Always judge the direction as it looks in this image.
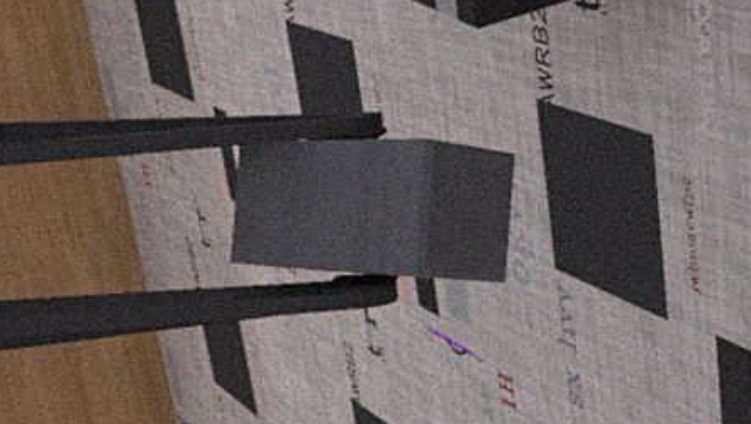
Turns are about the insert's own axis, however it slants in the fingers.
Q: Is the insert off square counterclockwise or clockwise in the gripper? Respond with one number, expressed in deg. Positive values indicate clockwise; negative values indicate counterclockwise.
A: 14
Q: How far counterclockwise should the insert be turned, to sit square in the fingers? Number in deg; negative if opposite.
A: 14
